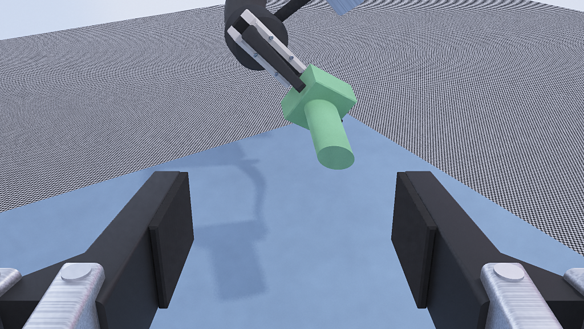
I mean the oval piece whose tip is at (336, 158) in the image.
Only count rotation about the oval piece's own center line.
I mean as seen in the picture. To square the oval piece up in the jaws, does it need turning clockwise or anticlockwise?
clockwise
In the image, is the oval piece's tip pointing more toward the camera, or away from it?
toward
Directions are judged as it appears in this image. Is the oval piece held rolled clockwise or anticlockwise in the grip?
anticlockwise
